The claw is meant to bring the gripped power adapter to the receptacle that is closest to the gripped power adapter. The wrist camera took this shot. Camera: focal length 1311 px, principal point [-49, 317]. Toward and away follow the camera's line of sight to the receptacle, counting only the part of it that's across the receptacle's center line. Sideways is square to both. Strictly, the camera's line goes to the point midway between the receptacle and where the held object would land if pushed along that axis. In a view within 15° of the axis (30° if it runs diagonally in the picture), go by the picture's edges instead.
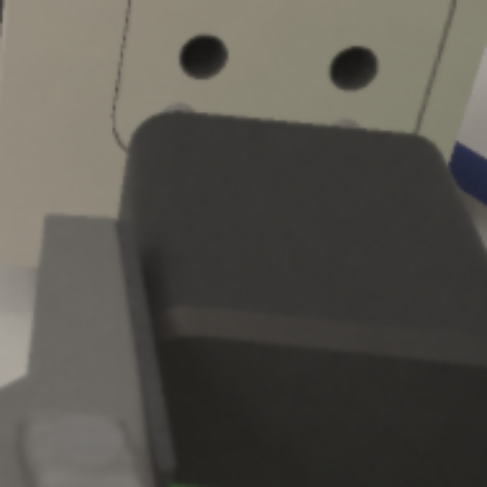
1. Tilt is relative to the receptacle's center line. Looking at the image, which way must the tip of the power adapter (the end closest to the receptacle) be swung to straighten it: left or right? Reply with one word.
left
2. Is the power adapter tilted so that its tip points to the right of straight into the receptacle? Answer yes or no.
yes
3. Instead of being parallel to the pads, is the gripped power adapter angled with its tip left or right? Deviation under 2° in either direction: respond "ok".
Right
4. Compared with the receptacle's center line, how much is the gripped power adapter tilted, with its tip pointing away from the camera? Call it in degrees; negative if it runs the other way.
3
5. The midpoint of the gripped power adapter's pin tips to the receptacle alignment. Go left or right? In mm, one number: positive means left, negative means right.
-4.5
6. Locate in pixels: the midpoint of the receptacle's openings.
[278, 63]
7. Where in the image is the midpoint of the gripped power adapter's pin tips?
[260, 126]
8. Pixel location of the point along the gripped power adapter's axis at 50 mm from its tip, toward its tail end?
[313, 379]
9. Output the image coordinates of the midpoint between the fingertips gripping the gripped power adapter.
[301, 338]
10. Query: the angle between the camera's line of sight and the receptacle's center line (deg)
26°
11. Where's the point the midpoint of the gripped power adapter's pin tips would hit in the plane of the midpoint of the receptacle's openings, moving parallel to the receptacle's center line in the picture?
[240, 67]
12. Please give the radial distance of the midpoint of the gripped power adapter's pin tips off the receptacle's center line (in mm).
4.7 mm
